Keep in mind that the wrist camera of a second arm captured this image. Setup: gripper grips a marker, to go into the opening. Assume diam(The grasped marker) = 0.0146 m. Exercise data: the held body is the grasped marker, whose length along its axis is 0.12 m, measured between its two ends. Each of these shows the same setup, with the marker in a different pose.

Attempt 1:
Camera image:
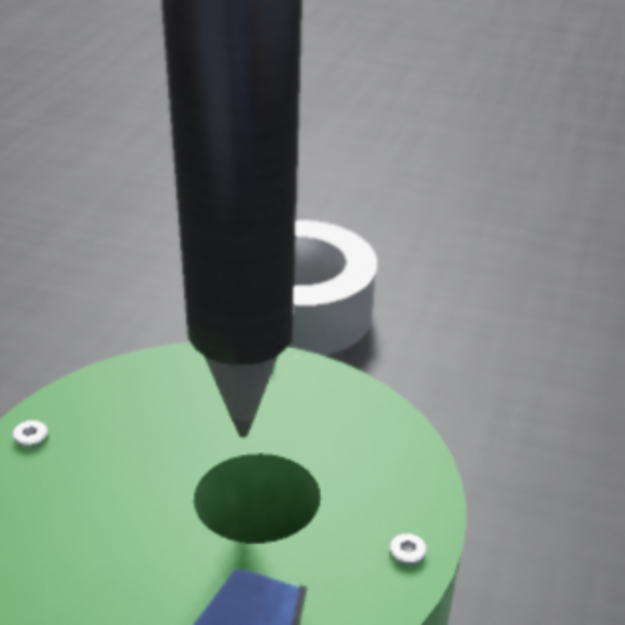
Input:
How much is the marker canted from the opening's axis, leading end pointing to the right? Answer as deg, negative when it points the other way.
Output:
-1
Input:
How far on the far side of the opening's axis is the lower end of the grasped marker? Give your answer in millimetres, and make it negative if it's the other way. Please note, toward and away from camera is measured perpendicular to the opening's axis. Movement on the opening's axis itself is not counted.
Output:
3
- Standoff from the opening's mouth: 10 mm

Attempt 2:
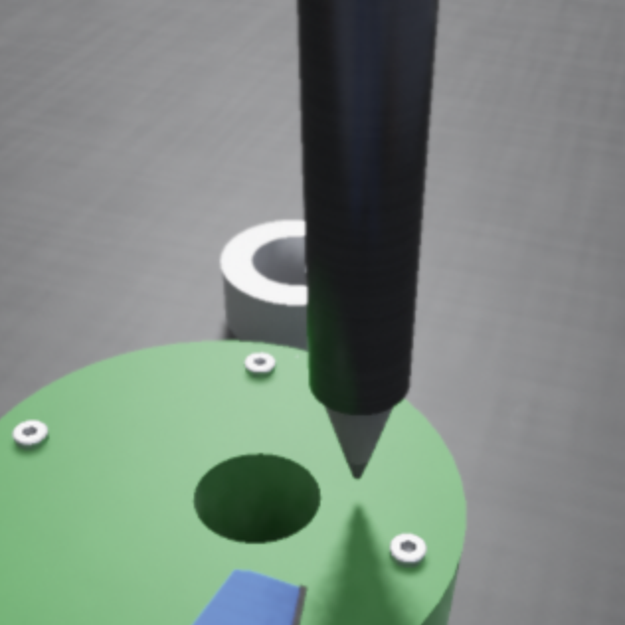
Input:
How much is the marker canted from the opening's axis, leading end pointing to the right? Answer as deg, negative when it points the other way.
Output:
2
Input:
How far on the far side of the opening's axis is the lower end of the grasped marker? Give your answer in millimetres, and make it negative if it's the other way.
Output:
1
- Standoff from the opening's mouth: 3 mm

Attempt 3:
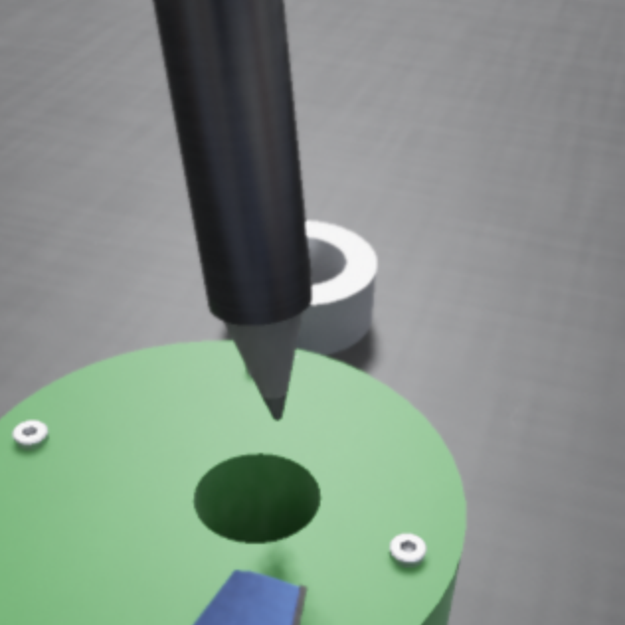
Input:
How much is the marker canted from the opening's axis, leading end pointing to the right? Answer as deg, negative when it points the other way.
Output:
5
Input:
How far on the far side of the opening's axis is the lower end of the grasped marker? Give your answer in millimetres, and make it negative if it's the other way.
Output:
3
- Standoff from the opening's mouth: 14 mm

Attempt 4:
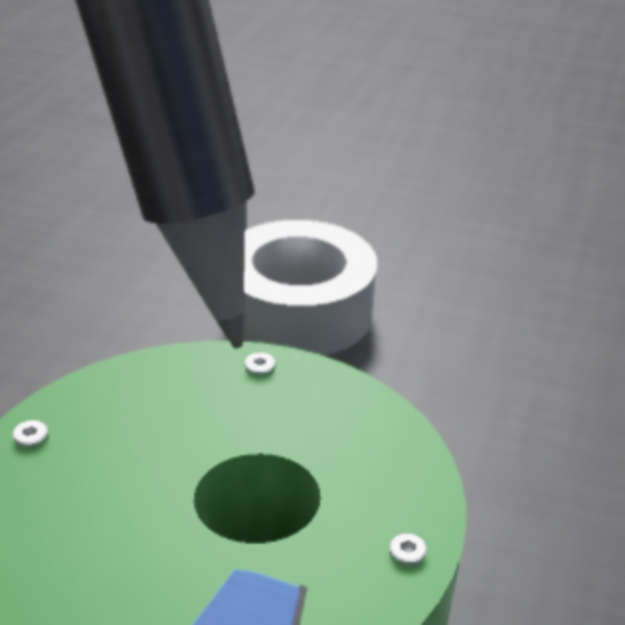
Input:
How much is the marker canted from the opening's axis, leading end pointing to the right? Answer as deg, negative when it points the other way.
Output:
11
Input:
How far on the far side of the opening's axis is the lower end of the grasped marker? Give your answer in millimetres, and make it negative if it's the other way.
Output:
1
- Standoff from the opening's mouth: 29 mm

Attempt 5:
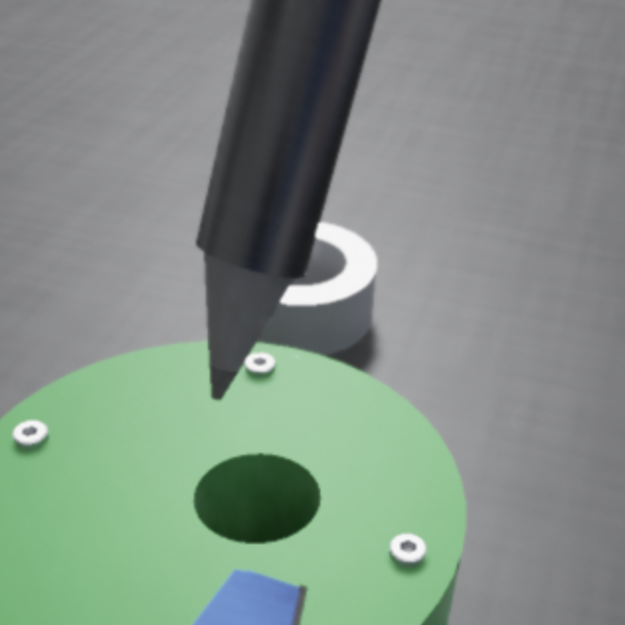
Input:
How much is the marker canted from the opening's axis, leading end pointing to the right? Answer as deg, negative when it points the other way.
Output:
-17
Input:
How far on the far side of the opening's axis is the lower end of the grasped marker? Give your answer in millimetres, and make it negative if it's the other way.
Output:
-4
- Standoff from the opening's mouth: 24 mm

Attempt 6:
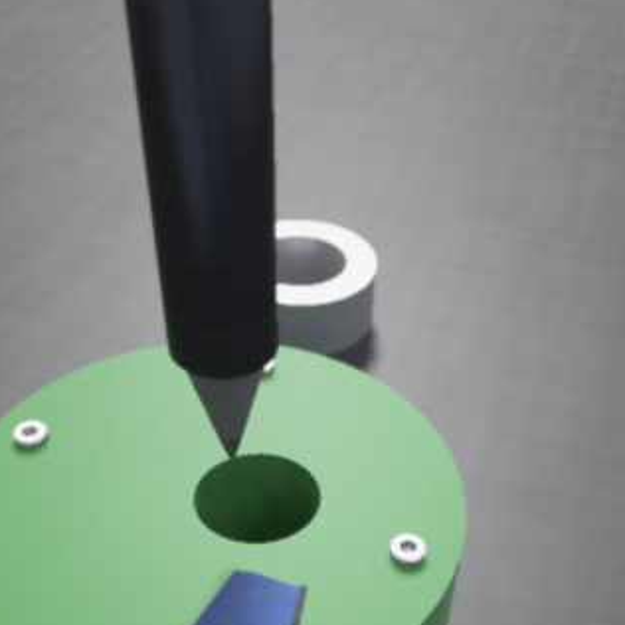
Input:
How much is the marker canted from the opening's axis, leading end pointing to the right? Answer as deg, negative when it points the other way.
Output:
0
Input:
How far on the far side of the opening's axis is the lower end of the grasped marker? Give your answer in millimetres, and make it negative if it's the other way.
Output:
-3
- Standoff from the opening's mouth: 12 mm

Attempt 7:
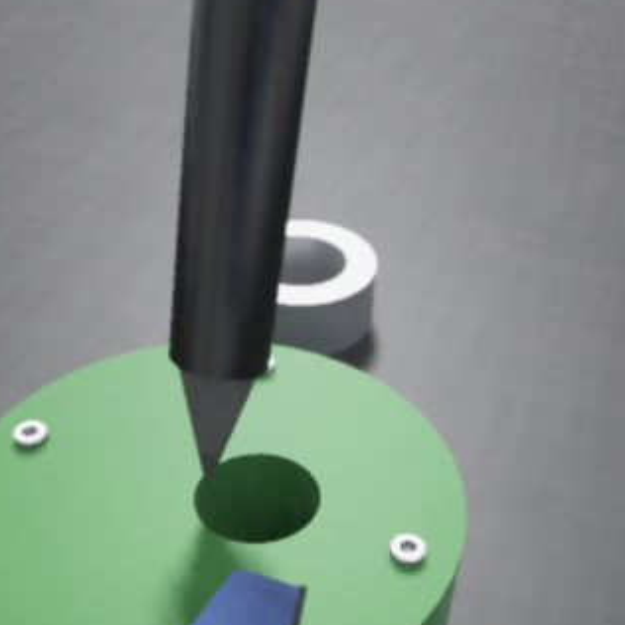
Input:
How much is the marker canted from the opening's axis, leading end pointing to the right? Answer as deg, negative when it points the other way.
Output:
-9
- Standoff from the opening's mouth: 4 mm

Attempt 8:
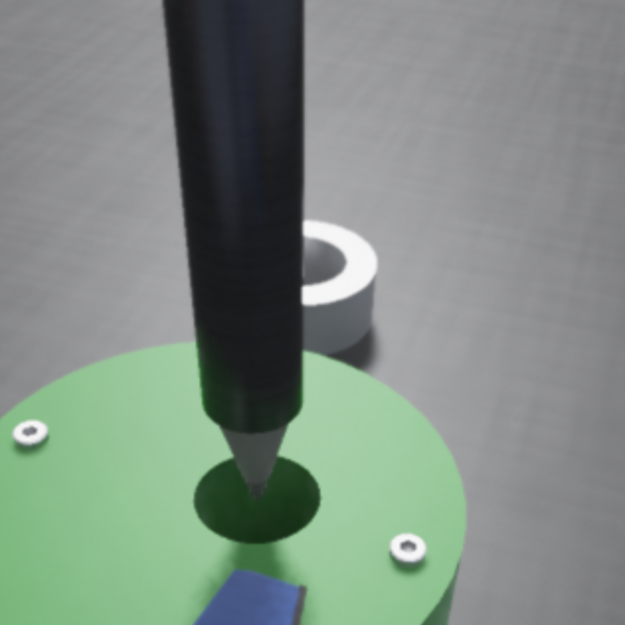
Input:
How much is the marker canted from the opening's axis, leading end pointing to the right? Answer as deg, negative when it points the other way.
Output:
0
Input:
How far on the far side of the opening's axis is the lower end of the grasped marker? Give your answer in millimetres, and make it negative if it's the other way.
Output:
0
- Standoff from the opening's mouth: 0 mm
